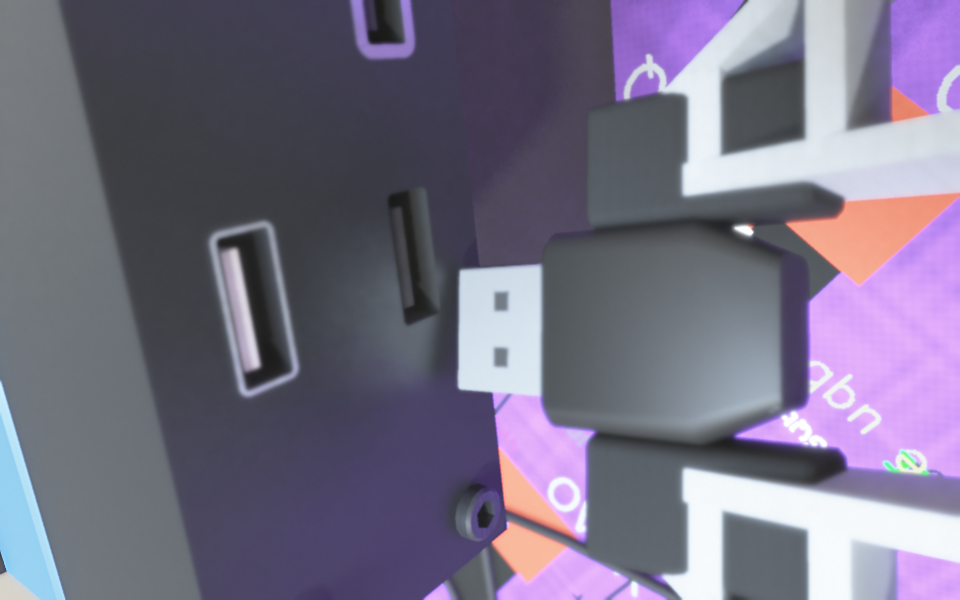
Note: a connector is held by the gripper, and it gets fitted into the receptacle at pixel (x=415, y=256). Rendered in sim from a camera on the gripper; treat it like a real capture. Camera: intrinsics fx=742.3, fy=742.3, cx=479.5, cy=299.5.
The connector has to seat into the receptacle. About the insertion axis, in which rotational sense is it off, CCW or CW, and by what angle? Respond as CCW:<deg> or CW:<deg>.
CW:18
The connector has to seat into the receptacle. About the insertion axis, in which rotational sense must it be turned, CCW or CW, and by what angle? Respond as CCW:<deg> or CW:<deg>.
CCW:18
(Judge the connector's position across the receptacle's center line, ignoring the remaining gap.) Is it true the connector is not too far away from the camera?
No
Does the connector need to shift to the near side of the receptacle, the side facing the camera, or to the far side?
near
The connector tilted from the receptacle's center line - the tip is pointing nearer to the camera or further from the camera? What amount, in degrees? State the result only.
further, 3 degrees
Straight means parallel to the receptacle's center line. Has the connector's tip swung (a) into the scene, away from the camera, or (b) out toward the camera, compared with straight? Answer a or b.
a
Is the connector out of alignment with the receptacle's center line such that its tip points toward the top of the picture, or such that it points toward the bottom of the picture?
down
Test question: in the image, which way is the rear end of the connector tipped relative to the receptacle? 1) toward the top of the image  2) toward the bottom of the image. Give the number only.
1
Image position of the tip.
(472, 329)
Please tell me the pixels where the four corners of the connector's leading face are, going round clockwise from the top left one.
(458, 268), (487, 271), (486, 386), (456, 389)
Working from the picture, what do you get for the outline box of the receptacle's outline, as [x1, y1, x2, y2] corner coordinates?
[386, 186, 440, 327]
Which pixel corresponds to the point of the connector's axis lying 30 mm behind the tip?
(767, 331)
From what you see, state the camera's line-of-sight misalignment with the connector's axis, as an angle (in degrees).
48 degrees
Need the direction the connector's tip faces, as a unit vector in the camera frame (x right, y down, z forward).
[-0.75, 0.02, 0.67]
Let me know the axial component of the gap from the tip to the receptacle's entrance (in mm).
1.7 mm
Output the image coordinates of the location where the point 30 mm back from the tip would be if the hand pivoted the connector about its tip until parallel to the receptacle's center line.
(772, 373)
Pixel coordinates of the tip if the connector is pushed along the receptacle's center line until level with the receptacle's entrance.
(459, 327)
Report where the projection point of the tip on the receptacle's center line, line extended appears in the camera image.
(428, 257)
